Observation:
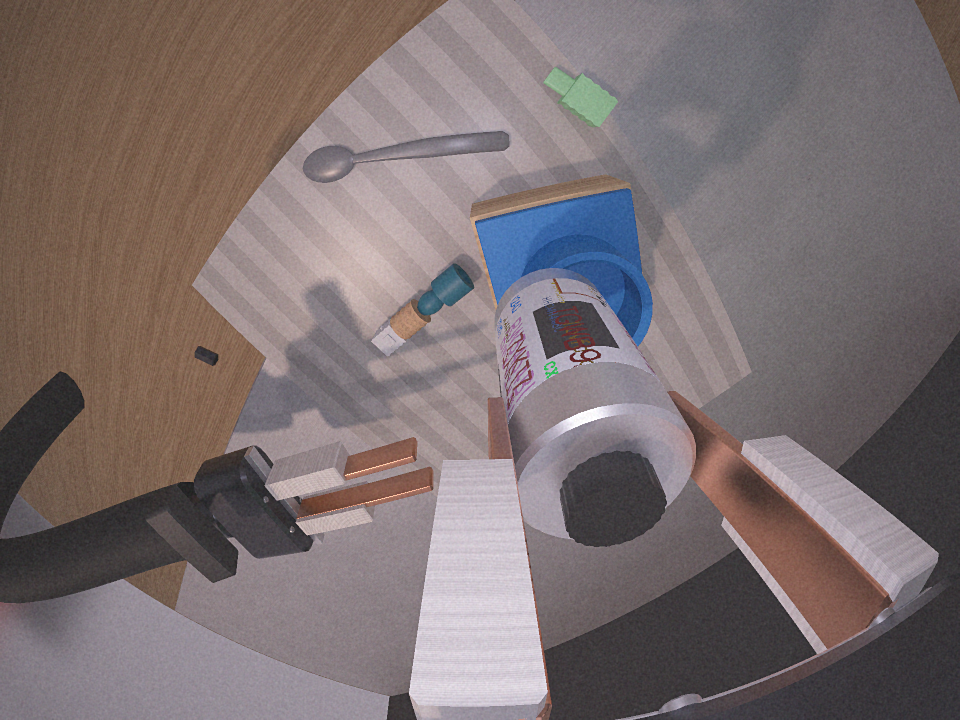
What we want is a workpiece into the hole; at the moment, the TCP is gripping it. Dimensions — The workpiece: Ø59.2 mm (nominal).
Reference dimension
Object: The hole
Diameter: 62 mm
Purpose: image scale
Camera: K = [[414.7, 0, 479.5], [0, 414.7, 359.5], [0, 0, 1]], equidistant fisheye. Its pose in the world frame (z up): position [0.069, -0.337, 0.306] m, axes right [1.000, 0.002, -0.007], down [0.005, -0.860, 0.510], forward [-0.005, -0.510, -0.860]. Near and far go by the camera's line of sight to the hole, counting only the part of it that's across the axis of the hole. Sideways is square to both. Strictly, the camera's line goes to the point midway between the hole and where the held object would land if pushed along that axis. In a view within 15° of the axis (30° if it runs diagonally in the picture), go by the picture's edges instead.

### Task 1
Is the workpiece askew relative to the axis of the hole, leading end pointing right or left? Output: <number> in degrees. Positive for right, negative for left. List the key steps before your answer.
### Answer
Leading end at (550, 320)
50 mm back along its center line: (569, 371)
If it were straight, that would be at (567, 371)
The difference has a component of 1.9 px right
At about 2.37 px/mm, that's 1.9 / 2.37 = 0.8 mm
Its rear end leans asin(0.8 / 50) = 1° that way, so its leading end points left
Final answer: -1

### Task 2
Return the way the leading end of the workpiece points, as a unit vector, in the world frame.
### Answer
[-0.02, 0.00, -1.00]

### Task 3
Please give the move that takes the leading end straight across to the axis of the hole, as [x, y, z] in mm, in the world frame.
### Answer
[24.0, -1.3, 0.0]

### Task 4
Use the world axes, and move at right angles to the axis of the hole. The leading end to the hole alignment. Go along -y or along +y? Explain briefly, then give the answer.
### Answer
Move right ≈ 20.7 mm, along [0.89, 0.46, 0.00]
Move farther from the camera ≈ 12.2 mm, along [0.46, -0.89, 0.00]
y: 20.7 × 0.46 + 12.2 × -0.89 = -1.3 mm
Final answer: -y

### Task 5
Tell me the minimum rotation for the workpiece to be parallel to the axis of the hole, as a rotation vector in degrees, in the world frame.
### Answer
[0, -1, 0]

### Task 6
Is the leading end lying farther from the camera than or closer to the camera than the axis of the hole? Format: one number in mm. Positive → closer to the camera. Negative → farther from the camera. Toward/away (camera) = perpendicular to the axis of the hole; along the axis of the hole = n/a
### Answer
12.2

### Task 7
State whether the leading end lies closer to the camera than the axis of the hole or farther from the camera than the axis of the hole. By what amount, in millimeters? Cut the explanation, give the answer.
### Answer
Closer, 12.2 mm

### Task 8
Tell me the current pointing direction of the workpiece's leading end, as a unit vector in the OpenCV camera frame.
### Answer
[-0.01, -0.51, 0.86]

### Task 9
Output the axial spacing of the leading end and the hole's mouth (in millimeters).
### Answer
8.8 mm

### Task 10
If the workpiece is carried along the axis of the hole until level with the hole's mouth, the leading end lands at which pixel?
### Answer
(548, 313)
